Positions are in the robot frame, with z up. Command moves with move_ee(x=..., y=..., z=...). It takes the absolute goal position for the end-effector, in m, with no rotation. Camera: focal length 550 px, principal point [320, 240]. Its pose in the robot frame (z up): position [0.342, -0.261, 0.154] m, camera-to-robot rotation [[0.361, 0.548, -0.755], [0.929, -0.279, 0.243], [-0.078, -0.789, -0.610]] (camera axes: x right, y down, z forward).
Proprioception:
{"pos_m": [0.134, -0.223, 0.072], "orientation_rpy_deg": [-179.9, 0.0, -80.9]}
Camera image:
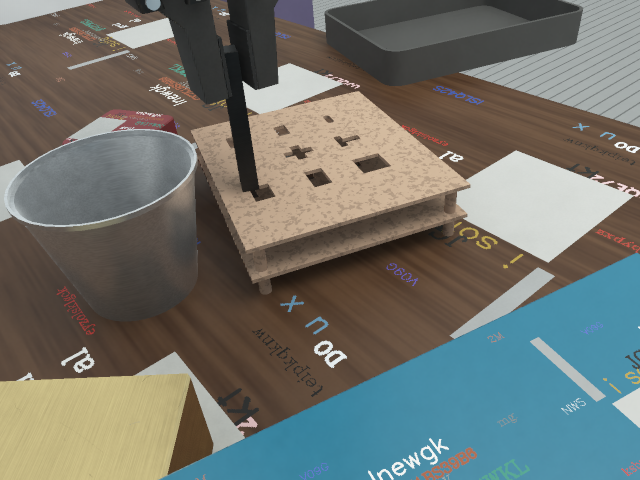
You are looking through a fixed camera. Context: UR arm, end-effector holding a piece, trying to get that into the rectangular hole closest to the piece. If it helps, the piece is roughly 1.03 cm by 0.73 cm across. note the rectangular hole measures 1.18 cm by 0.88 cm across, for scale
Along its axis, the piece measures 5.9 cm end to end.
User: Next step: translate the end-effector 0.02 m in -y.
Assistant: move_ee(x=0.134, y=-0.243, z=0.072)

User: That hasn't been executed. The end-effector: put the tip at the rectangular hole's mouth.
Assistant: move_ee(x=0.141, y=-0.219, z=0.072)

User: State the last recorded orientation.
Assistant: [-179.9, 0.0, -80.9]
